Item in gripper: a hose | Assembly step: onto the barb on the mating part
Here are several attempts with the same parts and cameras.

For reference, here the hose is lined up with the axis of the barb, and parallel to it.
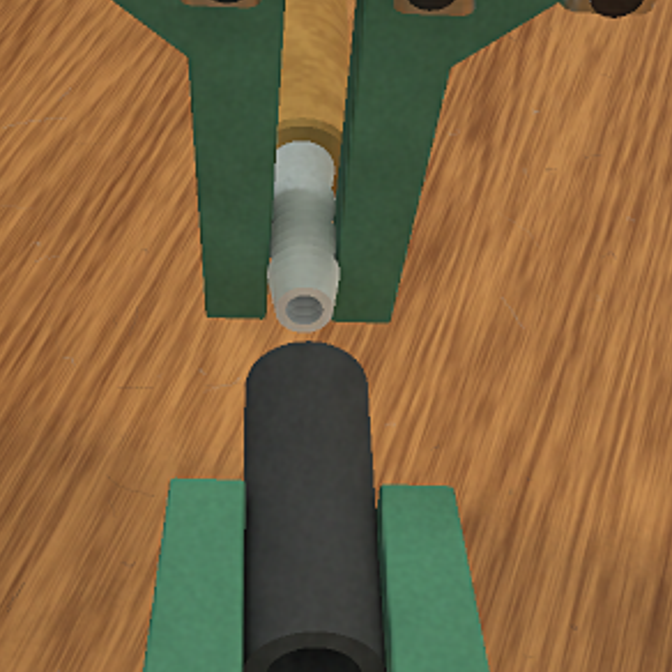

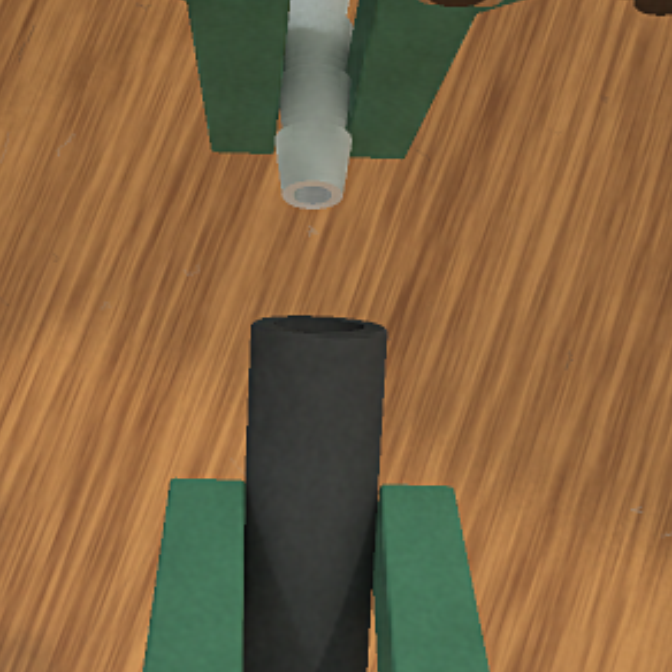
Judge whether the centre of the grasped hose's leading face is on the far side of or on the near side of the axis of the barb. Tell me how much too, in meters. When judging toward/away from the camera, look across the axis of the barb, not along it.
0.0117 m to the near side
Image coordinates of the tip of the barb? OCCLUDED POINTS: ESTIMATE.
(312, 195)
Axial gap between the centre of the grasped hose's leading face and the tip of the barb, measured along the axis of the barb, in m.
0.0178 m

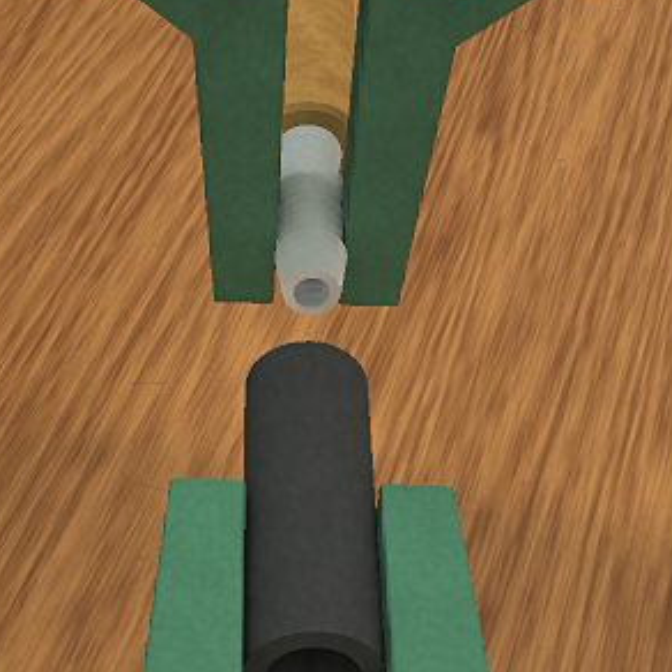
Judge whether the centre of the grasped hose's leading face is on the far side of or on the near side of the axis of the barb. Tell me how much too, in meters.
0.0012 m to the far side
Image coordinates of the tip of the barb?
(311, 292)
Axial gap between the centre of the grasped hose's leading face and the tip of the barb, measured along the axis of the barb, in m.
0.0121 m

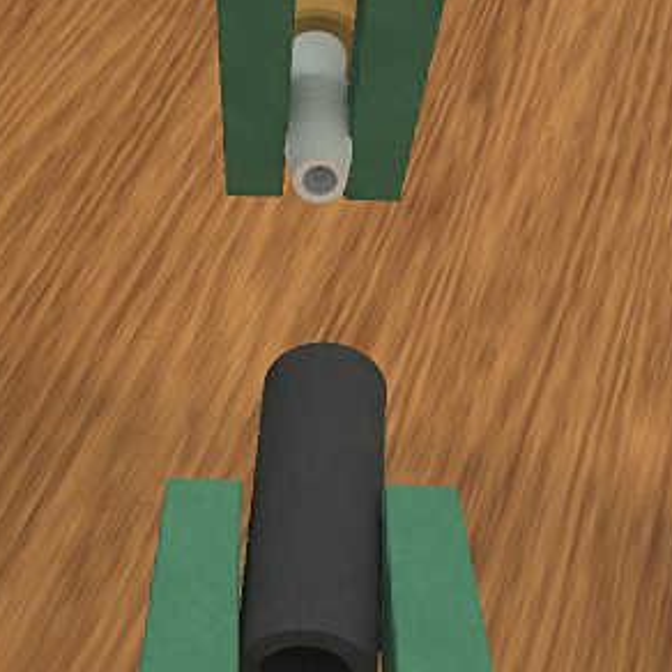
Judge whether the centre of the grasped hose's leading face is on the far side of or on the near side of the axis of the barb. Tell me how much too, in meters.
0.0025 m to the far side
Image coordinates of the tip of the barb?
(319, 180)
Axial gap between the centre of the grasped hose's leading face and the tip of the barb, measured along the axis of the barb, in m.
0.0290 m

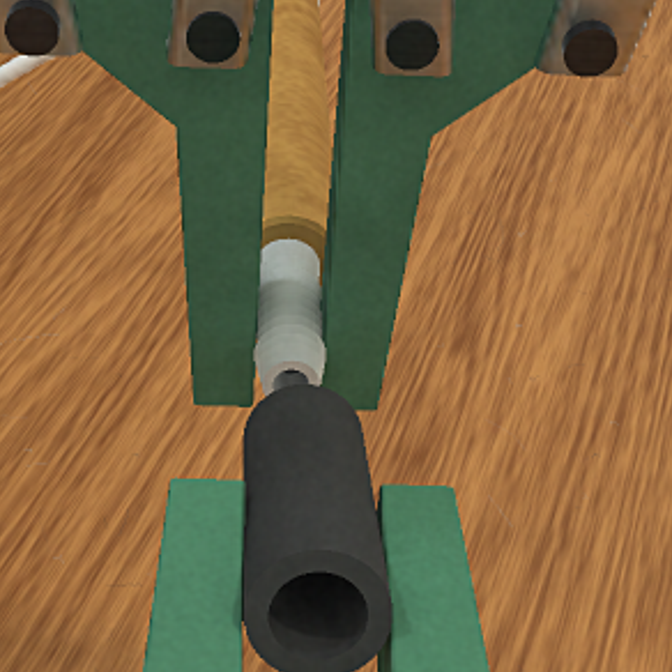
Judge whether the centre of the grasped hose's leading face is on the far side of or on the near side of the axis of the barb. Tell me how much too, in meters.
0.0012 m to the far side
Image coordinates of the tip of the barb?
(291, 385)
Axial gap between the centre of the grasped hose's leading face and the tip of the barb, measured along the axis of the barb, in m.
0.0074 m

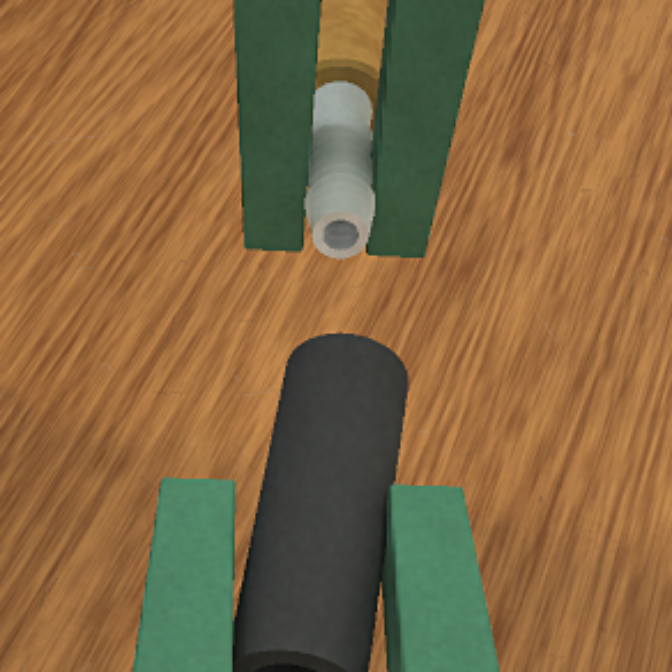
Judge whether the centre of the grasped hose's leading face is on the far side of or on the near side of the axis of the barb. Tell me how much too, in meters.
0.0017 m to the far side
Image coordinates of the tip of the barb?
(340, 235)
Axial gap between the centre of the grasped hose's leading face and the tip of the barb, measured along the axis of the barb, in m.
0.0197 m

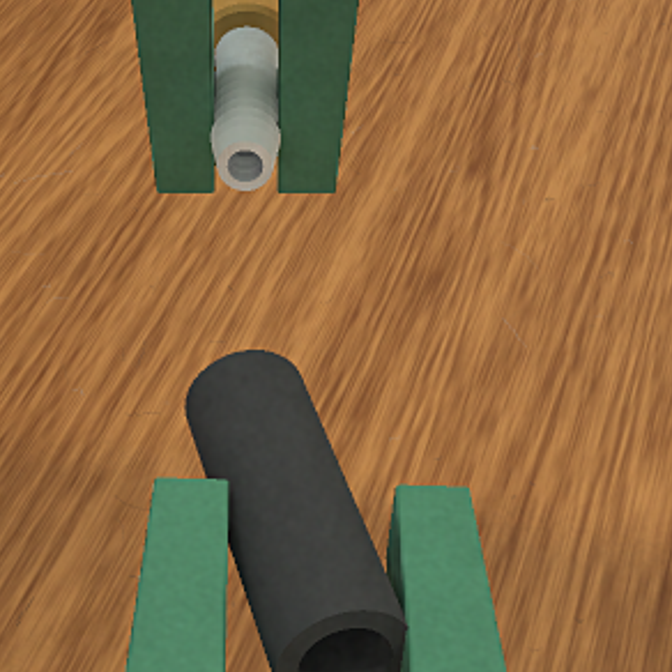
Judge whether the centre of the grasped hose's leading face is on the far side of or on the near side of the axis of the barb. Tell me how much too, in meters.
0.0091 m to the far side
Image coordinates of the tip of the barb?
(245, 166)
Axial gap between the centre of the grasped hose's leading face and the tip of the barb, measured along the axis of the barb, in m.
0.0257 m

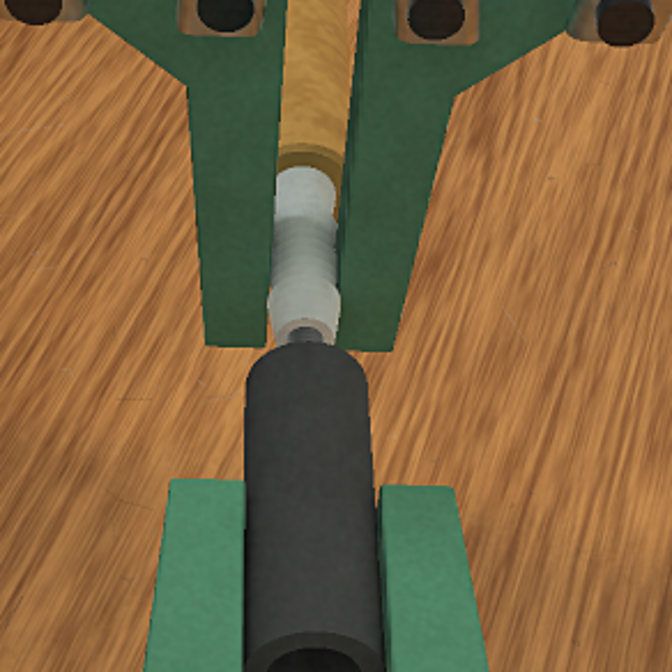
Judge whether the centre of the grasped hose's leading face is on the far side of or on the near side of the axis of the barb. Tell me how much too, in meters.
0.0001 m to the near side
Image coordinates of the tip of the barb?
(305, 341)
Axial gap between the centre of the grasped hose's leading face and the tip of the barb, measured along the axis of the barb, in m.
0.0065 m
